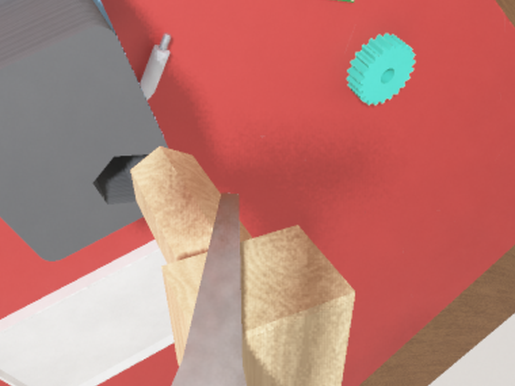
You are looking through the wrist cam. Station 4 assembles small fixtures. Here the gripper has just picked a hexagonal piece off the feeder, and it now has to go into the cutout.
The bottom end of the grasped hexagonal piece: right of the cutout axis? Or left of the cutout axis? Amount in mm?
12.4 mm right

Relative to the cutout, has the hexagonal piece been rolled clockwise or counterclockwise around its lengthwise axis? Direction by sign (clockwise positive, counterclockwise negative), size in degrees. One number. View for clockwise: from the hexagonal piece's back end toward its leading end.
+16

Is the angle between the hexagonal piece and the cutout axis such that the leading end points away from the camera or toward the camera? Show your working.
Leading end at (163, 177)
50 mm back along its center line: (215, 263)
If it were straight, that would be at (224, 282)
The difference has a component of 18.2 px toward the camera
At about 1.88 px/mm, that's 18.2 / 1.88 = 9.7 mm
Its back end leans asin(9.7 / 50) = 11° that way, so its leading end points away from the camera
Final answer: Away

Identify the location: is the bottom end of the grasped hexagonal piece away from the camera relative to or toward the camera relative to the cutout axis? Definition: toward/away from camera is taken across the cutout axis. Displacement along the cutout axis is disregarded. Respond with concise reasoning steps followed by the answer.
Leading end at (163, 177), cutout at (128, 180)
Gap along the axis ≈ 31.5 mm
Pushed straight in, it lands at (134, 126)
Its miss has a component of 45.3 px toward the camera
Scale that way ≈ 1.92 px/mm
Offset = 45.3 / 1.92 = 23.6 mm
Final answer: Toward

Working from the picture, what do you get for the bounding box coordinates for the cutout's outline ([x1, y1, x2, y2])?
[94, 154, 159, 204]

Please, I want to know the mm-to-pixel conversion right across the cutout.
2.4
